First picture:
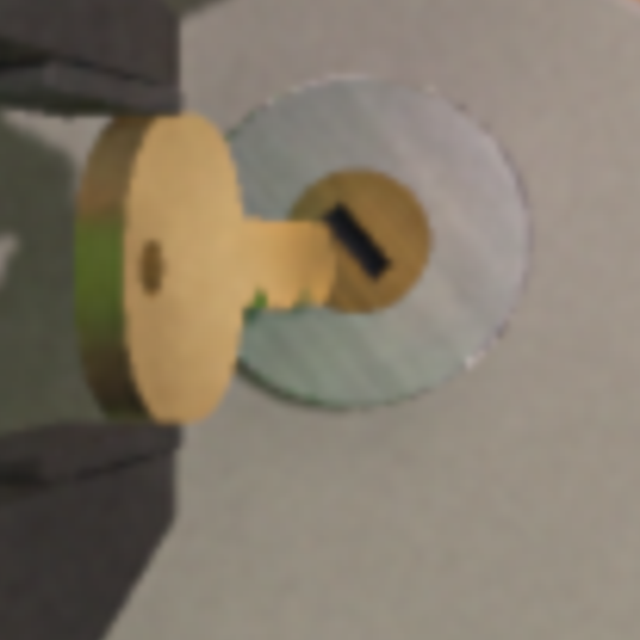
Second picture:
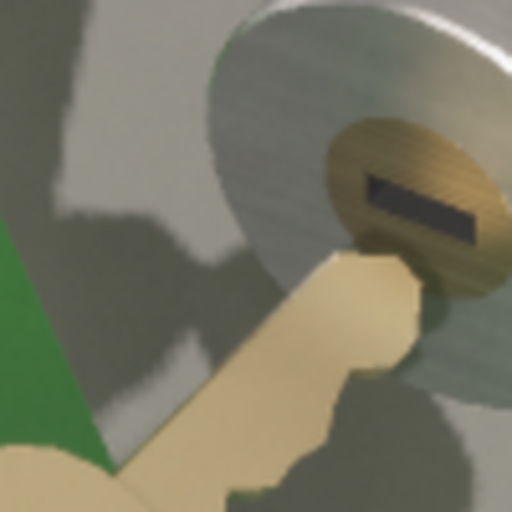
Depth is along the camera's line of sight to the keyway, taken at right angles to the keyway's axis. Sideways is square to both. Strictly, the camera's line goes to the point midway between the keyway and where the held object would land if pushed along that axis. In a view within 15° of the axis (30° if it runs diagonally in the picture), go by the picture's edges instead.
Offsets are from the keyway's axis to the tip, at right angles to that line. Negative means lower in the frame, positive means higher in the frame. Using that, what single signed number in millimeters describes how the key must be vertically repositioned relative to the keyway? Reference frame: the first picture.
+2 mm

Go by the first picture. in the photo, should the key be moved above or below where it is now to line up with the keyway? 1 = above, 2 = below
1

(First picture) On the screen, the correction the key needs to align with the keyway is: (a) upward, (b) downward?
(a) upward

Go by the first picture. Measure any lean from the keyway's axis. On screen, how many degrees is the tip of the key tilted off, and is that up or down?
2.0°, down

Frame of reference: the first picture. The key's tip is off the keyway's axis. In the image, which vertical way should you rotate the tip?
Up

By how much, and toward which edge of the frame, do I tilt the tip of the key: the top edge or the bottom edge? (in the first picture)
2.0° toward the top edge

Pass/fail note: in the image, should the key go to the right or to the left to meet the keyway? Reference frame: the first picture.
To the right

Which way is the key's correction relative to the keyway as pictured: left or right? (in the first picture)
Right

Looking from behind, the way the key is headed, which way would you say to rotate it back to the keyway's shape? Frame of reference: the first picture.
Counterclockwise.

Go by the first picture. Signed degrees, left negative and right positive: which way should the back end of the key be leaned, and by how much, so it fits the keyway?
+5.3°

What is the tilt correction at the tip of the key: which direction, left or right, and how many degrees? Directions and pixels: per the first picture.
Left, 5.3°
